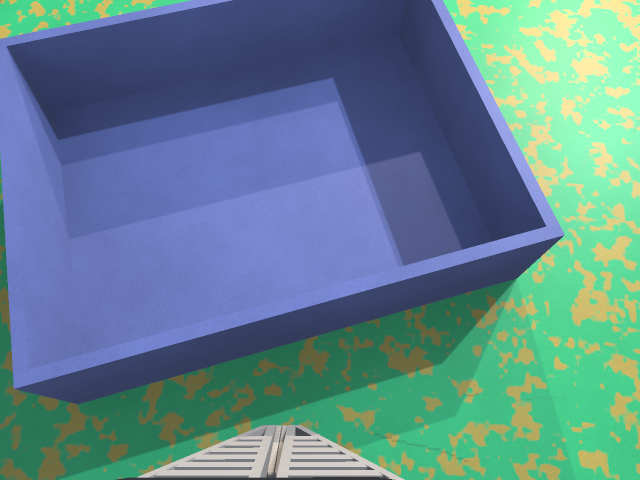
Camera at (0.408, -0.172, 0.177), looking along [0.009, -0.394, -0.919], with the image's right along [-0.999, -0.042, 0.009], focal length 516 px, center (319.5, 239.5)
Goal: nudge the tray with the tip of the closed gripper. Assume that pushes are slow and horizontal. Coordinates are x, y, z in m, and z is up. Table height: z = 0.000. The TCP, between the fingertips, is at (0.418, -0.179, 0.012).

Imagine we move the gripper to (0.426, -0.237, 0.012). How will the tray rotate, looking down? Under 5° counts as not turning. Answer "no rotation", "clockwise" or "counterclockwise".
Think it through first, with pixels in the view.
The push goes from (281, 433) to (270, 250).
In the view, it goes mostly up.
The center of mass is at (263, 171).
The push's line passes through the center of mass.
Pushing up, through the center of mass, slides it with almost no turn.
Answer: no rotation
